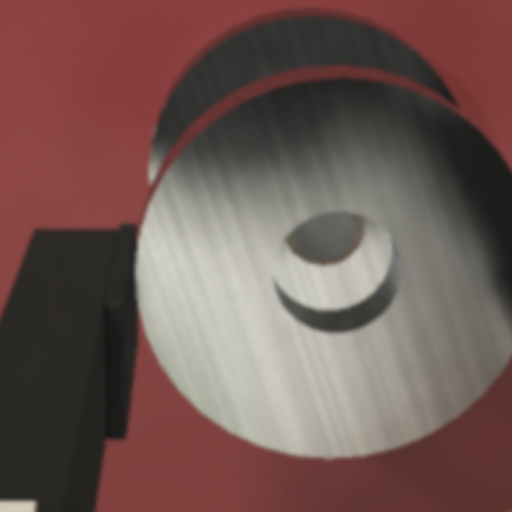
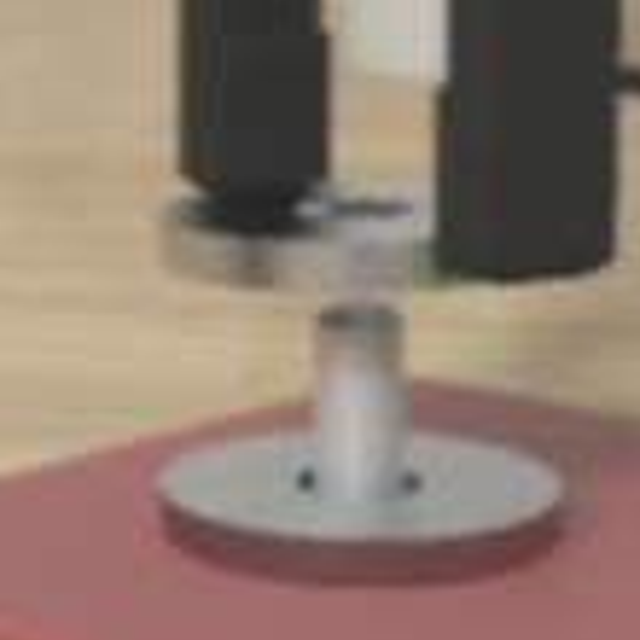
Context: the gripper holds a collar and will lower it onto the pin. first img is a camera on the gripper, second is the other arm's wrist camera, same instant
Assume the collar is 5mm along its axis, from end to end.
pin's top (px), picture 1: [325, 231]
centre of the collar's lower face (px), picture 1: [330, 252]
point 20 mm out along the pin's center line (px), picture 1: [350, 331]
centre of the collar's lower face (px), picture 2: [360, 258]
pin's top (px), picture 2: [359, 307]
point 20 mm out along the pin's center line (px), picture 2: [359, 88]
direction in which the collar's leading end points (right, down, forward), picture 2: [0.04, 0.99, 0.15]
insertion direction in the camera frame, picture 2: [0.03, 0.98, 0.18]
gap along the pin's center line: 5 mm
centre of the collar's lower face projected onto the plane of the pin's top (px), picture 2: [360, 307]
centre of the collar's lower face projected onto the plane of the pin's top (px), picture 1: [325, 232]
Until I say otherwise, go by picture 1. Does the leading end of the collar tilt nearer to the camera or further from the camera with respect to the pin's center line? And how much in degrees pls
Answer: 1° nearer
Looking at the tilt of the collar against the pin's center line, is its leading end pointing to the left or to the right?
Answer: left
